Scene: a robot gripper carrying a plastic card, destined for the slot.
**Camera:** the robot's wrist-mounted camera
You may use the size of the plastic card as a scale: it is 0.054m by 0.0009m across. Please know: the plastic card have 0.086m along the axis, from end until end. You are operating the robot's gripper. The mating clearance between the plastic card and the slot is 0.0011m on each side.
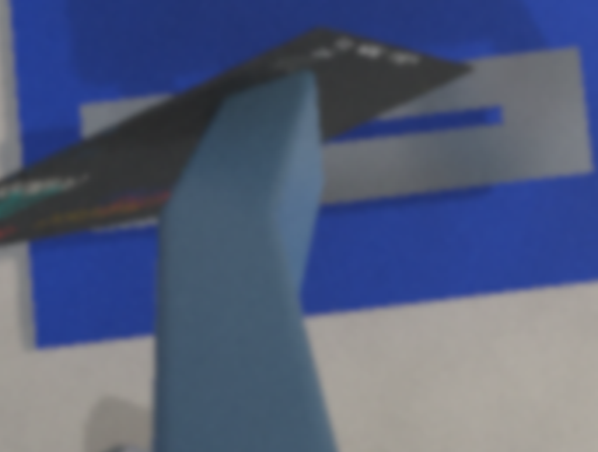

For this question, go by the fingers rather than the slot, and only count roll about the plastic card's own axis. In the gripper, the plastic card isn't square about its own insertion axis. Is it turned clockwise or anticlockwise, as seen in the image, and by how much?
anticlockwise, 25.2°
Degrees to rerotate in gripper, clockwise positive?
+25.2°
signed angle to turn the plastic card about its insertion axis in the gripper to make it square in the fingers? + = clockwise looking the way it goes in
+25.2°
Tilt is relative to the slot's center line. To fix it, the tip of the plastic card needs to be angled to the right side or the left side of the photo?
It needs to be angled to the left side.
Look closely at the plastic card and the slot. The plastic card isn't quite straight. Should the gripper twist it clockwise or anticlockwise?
clockwise
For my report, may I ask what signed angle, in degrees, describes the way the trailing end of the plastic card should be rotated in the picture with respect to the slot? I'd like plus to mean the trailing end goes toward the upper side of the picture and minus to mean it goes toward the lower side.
-4.6°
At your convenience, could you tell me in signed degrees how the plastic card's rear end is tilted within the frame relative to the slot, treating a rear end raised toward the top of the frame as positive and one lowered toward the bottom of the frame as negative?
+4.6°
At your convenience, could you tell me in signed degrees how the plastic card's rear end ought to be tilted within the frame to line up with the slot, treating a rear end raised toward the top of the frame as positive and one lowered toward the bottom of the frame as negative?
-4.6°
